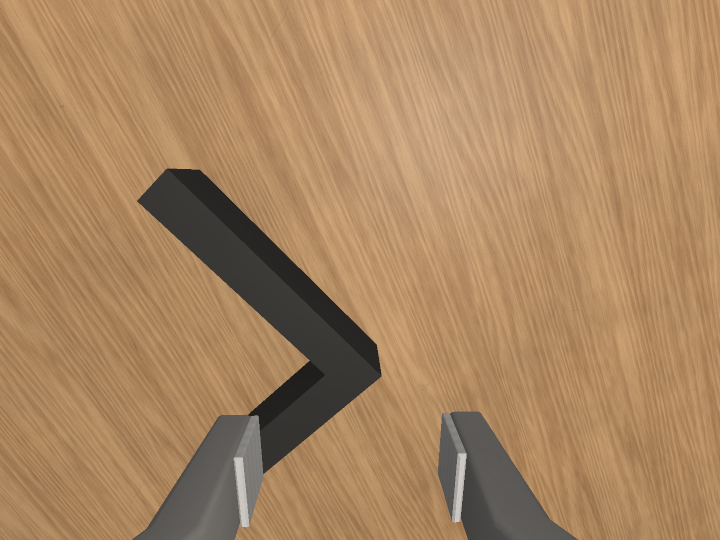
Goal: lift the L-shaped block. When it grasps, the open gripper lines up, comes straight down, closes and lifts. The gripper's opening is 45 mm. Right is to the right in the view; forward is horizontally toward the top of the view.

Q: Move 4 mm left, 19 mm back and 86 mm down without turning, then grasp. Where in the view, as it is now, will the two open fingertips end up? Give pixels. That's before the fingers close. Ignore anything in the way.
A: (298, 352) and (388, 351)

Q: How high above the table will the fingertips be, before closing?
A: 8 mm

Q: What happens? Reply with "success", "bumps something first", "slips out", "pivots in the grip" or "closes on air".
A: success

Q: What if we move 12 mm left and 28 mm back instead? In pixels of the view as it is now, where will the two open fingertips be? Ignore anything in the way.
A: (223, 532) and (390, 528)

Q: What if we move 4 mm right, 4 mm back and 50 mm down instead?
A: (303, 359) and (418, 358)
